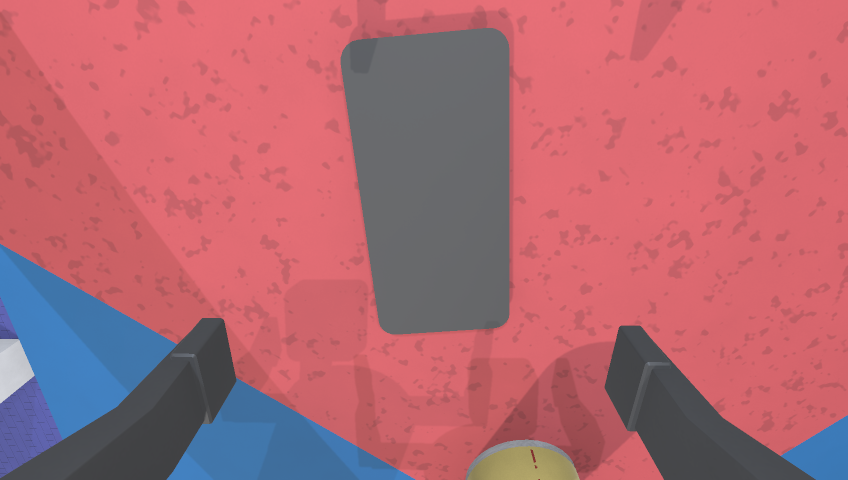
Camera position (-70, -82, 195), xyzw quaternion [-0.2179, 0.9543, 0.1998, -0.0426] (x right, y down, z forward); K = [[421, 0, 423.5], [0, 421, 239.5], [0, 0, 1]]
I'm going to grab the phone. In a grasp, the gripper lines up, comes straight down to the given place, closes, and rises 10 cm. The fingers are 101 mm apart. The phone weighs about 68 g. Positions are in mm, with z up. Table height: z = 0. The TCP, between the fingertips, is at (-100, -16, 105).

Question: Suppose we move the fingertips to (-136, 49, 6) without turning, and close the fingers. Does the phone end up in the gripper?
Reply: No

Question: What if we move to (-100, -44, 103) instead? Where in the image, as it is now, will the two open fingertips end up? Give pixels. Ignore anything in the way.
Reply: (264, 263) and (674, 271)

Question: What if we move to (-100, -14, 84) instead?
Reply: (257, 313) and (579, 319)

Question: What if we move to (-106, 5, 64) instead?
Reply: (276, 327) and (544, 332)

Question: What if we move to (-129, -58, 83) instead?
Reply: (399, 232) and (748, 239)
